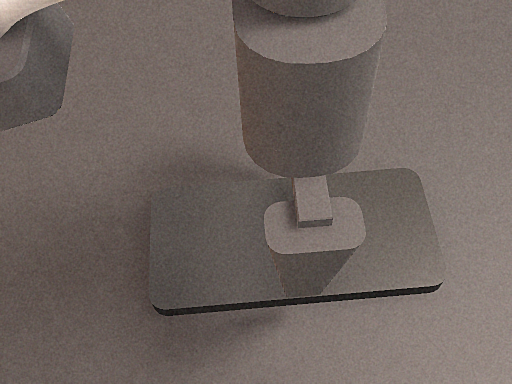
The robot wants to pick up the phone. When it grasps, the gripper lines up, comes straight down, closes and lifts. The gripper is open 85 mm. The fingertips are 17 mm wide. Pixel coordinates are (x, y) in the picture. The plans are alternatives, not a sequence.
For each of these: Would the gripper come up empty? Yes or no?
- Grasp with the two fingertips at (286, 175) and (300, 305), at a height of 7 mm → No
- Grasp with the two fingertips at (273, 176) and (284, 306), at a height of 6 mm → No
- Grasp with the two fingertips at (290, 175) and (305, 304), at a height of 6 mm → No
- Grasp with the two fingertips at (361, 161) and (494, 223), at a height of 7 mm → Yes
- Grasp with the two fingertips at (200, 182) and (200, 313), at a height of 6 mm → No
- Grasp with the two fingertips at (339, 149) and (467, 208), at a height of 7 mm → Yes
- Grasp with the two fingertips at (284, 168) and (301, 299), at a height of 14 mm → Yes
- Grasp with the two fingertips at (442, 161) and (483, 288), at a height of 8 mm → Yes
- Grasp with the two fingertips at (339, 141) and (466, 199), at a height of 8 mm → Yes
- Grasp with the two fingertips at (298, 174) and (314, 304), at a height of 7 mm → No
